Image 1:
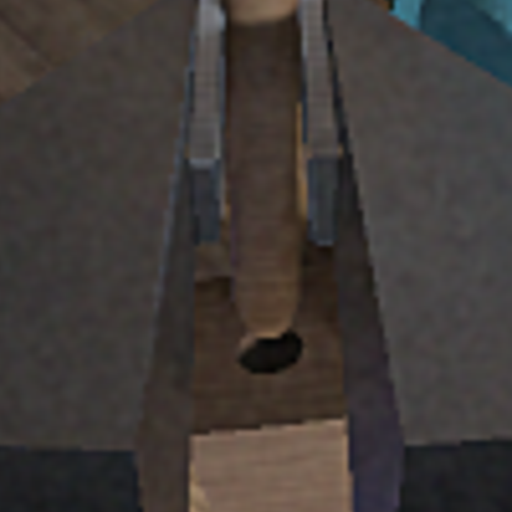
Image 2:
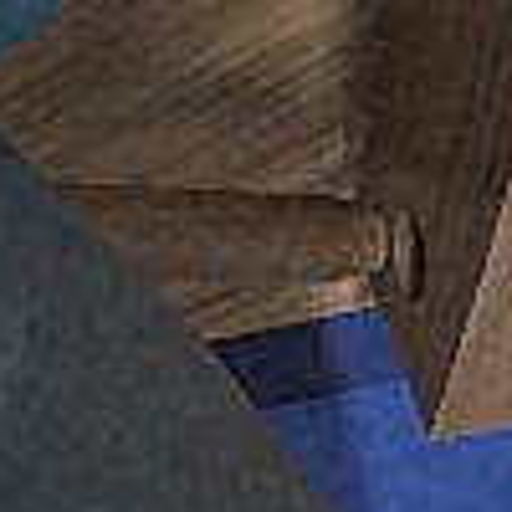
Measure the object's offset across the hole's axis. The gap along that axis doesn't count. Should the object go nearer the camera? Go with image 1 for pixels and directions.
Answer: Yes

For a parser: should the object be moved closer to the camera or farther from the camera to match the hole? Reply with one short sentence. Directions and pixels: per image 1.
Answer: It should be moved closer to the camera.

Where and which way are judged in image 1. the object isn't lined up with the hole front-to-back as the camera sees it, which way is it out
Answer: back, away from the camera

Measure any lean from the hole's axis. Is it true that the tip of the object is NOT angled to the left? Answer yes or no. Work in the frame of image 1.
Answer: no
